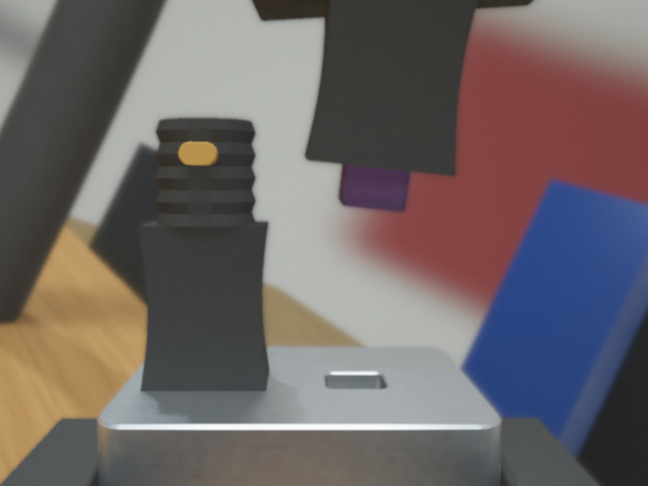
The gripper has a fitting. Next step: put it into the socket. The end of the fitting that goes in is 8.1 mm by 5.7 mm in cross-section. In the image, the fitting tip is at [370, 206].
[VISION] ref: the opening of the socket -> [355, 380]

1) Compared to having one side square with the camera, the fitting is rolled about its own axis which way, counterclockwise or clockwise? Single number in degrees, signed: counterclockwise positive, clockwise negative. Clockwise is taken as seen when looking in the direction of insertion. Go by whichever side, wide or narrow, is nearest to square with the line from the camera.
+10
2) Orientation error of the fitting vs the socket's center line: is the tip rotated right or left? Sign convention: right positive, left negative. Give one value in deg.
-7
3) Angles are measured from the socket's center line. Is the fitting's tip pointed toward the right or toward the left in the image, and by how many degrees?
Toward the left, 7°
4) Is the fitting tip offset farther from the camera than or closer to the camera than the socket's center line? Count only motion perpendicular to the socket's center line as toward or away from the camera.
Closer
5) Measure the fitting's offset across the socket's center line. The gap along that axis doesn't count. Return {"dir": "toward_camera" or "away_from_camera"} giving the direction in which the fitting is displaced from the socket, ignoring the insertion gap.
{"dir": "toward_camera"}
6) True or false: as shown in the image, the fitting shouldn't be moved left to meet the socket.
False
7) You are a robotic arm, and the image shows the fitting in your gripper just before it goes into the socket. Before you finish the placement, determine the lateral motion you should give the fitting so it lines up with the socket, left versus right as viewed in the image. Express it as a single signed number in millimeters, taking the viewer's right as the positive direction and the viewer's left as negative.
-2 mm
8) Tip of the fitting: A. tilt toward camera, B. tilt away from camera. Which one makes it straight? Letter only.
A
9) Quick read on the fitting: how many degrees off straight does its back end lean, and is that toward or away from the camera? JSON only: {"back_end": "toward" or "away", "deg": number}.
{"back_end": "toward", "deg": 5}
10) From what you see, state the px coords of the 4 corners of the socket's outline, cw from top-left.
[324, 372], [381, 372], [388, 388], [326, 388]
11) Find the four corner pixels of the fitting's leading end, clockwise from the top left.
[338, 199], [395, 205], [404, 212], [342, 206]
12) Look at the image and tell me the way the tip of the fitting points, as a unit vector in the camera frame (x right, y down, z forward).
[-0.11, 0.98, 0.16]
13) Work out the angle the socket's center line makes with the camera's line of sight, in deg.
70°
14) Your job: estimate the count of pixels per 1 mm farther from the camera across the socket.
2.4
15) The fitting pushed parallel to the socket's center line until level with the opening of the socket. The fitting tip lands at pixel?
[368, 411]
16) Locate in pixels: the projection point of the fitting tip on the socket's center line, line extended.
[356, 202]
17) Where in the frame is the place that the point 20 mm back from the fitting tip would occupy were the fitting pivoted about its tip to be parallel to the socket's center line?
[371, 46]
